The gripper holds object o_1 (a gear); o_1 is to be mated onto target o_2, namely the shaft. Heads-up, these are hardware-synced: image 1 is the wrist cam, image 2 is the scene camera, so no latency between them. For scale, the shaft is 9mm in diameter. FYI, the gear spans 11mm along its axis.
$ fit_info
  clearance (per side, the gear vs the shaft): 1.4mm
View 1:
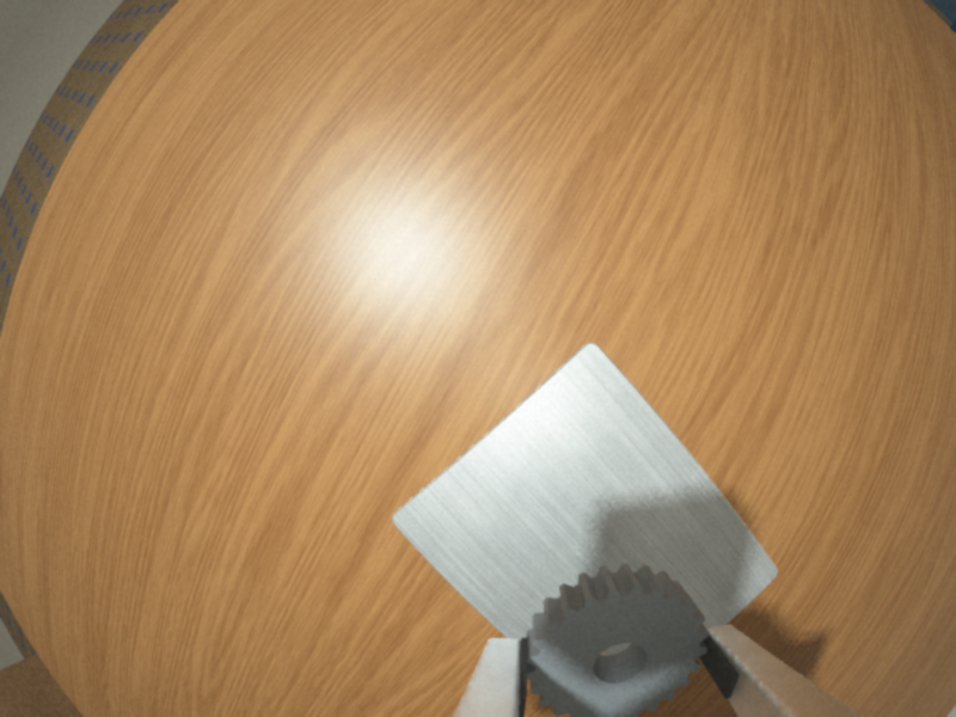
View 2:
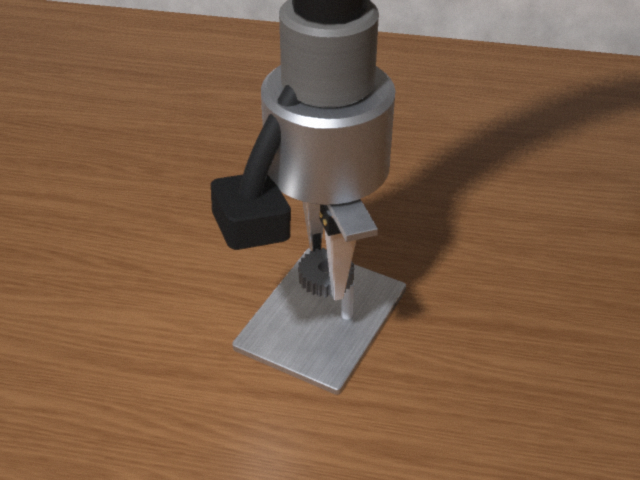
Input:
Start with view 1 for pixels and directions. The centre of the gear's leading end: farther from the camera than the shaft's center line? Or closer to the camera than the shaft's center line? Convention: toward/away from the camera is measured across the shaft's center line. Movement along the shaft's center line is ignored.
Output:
Closer
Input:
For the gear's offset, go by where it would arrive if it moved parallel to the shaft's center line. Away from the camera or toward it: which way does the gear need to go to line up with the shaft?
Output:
away
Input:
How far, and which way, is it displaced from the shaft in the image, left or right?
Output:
7 mm right
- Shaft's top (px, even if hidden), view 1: [589, 666]
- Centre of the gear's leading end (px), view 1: [611, 636]
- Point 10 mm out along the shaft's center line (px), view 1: [593, 688]
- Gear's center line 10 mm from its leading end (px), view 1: [619, 660]
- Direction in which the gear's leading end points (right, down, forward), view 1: [0.11, 0.07, 0.99]
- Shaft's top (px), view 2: [348, 283]
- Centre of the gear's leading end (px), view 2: [326, 277]
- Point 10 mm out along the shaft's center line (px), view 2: [348, 273]
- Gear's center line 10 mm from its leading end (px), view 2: [326, 268]
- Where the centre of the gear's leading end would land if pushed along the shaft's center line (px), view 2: [326, 286]
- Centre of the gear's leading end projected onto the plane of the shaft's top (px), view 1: [605, 618]
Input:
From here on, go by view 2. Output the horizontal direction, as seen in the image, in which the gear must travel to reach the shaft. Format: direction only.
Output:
right
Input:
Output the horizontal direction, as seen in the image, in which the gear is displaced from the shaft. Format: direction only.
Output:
left
